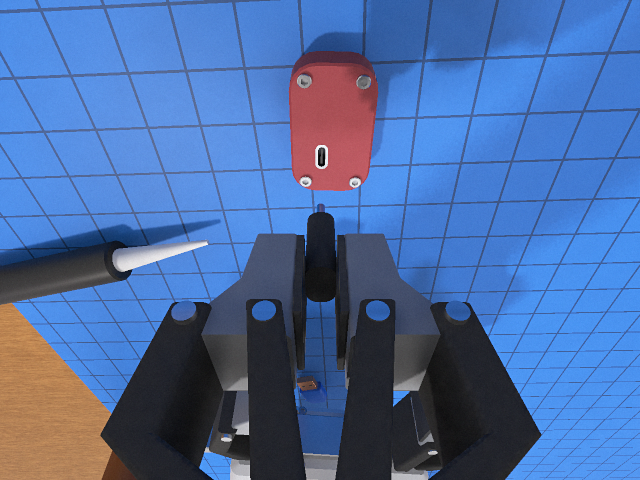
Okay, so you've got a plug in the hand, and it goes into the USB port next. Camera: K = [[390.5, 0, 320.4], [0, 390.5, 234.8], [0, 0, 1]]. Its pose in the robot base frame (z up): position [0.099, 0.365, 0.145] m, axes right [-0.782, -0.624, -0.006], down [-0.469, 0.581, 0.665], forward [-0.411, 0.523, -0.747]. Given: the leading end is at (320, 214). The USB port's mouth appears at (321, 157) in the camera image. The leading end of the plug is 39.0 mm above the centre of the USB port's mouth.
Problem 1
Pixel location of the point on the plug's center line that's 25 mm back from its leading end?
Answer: (320, 271)
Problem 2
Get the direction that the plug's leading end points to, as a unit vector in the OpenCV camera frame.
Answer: [0.00, -0.63, 0.78]
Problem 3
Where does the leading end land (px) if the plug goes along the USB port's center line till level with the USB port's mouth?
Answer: (321, 150)
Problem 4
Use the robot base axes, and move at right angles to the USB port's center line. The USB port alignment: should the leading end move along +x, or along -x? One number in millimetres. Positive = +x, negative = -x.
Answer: -2.0
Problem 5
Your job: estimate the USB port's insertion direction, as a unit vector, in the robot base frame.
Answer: [0.00, 0.00, -1.00]
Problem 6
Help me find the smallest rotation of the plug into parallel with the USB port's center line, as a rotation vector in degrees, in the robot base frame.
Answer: [-2, -1, 0]
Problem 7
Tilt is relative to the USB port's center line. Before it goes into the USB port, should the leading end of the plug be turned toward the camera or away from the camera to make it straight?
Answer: toward
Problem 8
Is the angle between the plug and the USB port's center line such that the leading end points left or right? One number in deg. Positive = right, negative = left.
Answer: 0
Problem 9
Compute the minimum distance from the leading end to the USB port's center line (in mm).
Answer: 3.0 mm
